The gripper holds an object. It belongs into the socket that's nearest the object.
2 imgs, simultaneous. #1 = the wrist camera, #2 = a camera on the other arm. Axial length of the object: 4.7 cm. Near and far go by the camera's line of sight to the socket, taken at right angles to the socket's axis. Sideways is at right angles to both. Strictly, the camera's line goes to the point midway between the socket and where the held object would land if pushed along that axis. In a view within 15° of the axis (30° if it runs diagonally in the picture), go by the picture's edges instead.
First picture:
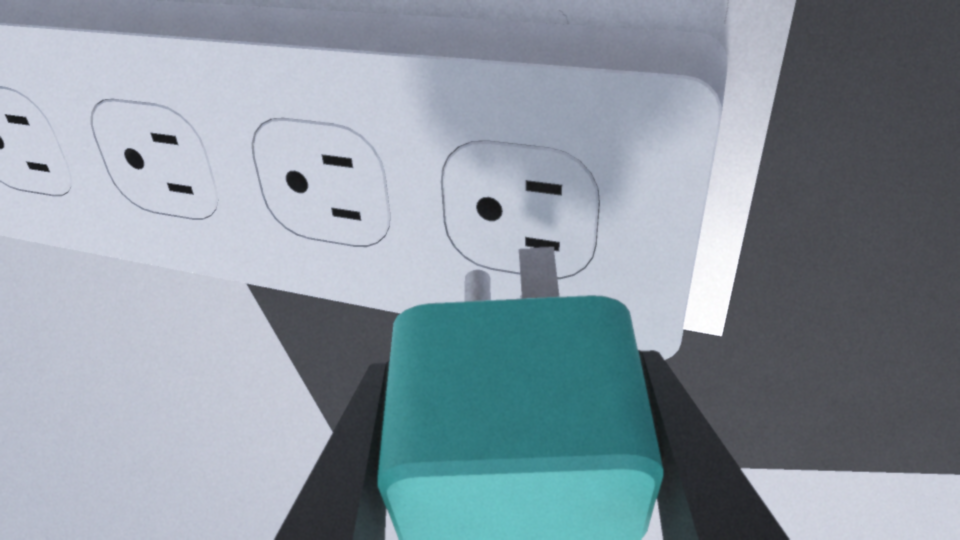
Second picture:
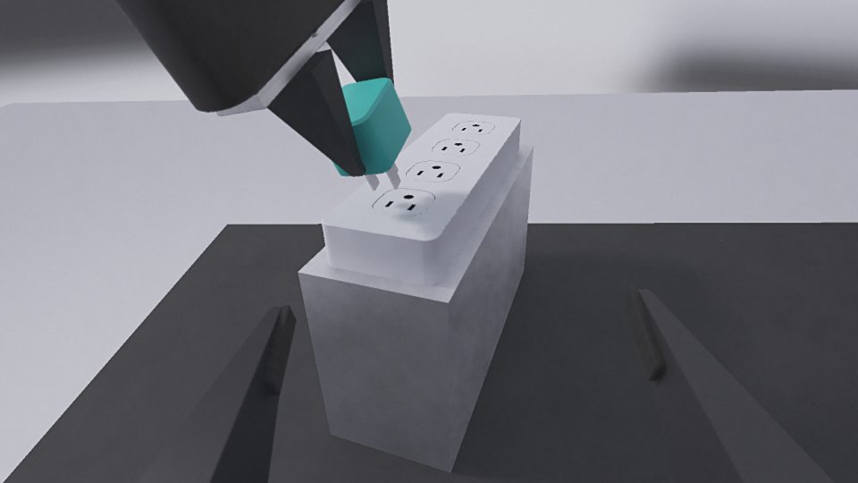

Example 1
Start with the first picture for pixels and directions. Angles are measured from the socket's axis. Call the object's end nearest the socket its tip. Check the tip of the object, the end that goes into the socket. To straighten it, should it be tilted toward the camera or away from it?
Away from it
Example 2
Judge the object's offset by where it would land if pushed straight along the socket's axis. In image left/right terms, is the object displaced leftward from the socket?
No
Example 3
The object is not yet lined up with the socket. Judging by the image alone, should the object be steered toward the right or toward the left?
Toward the left
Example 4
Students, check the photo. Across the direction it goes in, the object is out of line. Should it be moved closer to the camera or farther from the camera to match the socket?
Closer
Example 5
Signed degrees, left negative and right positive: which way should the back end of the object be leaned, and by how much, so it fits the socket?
-22°
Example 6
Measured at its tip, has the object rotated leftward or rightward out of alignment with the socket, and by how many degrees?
Leftward, 22°
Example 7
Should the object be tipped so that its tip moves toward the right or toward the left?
Its tip should move toward the right.
